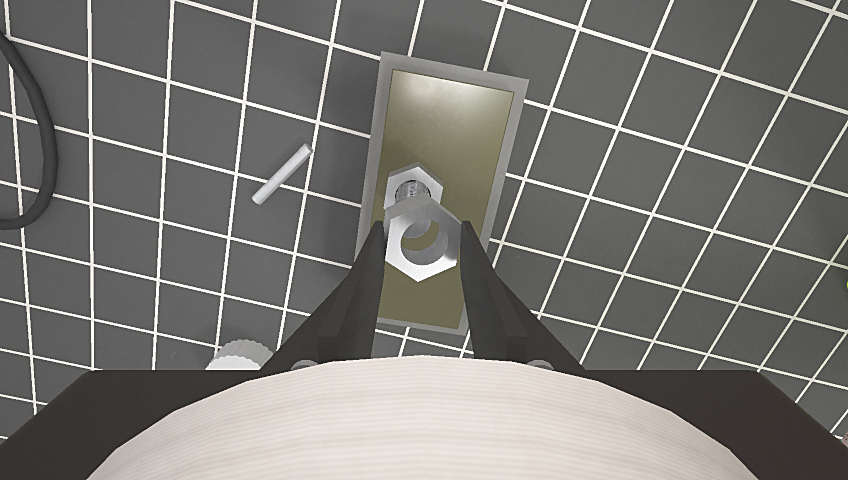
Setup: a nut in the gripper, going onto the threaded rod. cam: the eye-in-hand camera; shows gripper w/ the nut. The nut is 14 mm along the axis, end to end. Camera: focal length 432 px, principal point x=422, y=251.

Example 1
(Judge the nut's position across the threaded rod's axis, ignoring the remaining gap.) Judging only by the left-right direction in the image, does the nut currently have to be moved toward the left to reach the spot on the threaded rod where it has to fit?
Yes

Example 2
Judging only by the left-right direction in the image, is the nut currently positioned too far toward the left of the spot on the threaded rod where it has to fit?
No

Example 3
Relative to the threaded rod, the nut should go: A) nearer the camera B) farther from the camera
A

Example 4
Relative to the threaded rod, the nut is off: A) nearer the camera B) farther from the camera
B

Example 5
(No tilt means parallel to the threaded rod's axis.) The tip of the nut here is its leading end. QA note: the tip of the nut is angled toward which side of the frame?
Left

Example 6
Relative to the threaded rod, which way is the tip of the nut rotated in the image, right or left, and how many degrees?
Left, 12 degrees

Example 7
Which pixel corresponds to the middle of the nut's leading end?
x=417, y=230

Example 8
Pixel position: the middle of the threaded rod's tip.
x=411, y=220

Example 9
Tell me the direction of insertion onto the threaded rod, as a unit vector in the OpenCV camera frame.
[0.00, -0.36, 0.93]

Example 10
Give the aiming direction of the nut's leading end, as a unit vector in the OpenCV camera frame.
[-0.20, -0.38, 0.90]

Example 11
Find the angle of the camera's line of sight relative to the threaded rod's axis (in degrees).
17

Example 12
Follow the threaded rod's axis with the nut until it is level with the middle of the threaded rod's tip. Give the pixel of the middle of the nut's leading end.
x=417, y=222

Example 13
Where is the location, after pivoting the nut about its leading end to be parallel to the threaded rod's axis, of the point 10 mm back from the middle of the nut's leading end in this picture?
x=416, y=239
